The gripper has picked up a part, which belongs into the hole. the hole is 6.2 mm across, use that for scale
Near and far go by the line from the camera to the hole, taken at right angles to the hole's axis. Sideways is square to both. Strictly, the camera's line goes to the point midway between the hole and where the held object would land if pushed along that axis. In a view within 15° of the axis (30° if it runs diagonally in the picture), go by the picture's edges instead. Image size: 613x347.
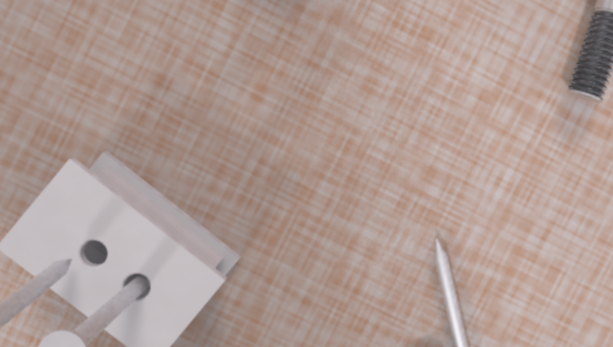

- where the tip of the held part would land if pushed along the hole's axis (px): (76, 256)
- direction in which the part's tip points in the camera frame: [0.00, -0.20, 0.98]

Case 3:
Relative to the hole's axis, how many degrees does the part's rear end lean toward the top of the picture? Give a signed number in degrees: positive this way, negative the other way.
-5

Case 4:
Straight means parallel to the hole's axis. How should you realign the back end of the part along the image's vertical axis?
Tilt it up
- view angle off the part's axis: 32°
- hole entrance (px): (93, 253)

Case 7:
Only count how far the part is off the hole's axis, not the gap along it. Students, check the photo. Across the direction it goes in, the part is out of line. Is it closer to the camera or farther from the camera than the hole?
Farther

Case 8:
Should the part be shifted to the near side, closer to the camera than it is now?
Yes

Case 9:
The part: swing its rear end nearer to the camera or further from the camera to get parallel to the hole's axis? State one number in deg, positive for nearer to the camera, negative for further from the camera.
7

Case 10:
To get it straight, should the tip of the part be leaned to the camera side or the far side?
Lean it 7° to the far side.
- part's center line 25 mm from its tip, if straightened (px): (17, 290)
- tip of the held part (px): (70, 259)
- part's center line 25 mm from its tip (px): (9, 307)
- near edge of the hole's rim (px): (105, 246)
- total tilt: 9°
